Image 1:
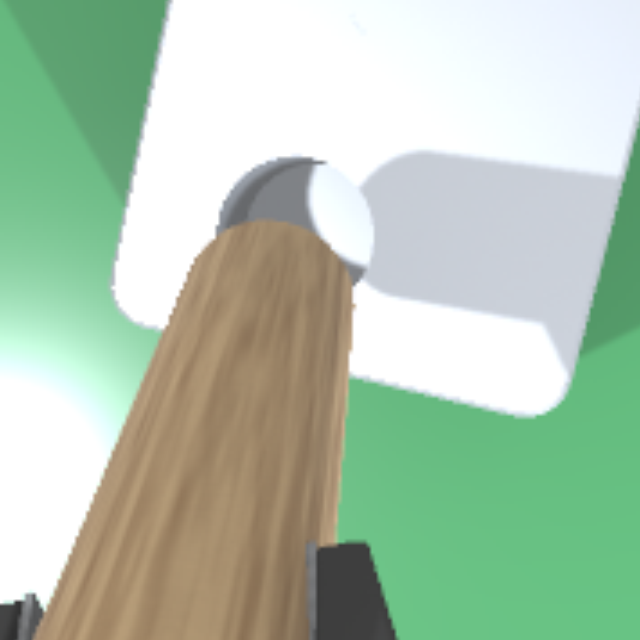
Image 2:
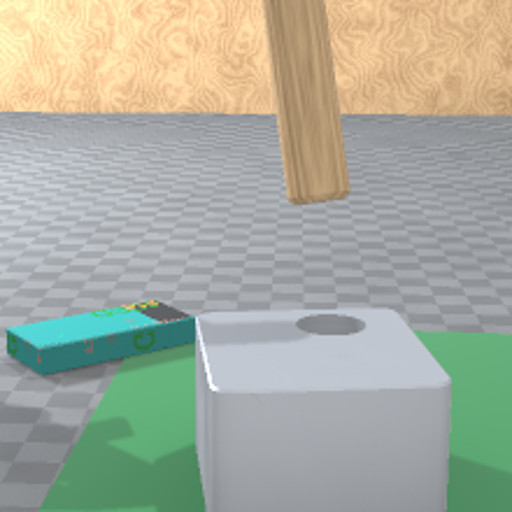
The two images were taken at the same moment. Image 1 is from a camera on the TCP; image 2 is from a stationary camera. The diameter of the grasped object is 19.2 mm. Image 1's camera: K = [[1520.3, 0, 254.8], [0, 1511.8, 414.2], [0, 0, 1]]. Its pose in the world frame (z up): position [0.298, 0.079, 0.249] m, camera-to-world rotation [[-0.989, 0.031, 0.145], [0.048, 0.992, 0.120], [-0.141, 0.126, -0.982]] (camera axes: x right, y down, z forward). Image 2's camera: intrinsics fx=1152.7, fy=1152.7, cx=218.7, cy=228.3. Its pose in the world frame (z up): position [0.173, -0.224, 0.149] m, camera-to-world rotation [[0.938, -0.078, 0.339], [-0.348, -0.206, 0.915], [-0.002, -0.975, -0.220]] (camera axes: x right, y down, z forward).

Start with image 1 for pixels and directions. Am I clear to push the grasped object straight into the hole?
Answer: Not yet. Tilt the grasped object's back end 3 degrees to the left and 16 degrees toward the top of the picture, pivoting on its tip. Shift the grasped object 2 mm to the left and 7 mm toward the top of the picture. Then guide it straight in.
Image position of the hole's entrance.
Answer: (294, 236)
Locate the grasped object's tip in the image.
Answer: (269, 298)
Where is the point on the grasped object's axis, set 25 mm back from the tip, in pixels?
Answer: (249, 380)
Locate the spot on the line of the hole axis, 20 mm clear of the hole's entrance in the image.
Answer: (275, 237)
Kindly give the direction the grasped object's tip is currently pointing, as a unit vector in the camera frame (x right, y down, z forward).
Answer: [0.09, -0.39, 0.92]
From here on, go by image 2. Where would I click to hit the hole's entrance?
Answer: (330, 324)
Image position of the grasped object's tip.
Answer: (319, 201)
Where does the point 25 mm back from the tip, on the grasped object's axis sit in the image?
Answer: (308, 120)
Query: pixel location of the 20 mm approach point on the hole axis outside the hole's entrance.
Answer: (332, 261)
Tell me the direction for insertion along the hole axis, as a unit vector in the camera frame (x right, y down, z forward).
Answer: [0.00, 0.98, 0.22]
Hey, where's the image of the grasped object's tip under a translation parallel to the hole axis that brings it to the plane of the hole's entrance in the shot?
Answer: (317, 319)
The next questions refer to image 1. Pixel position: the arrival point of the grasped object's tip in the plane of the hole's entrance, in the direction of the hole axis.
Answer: (305, 284)
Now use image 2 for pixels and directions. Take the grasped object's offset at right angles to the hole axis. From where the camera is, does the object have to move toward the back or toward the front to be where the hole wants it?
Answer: front
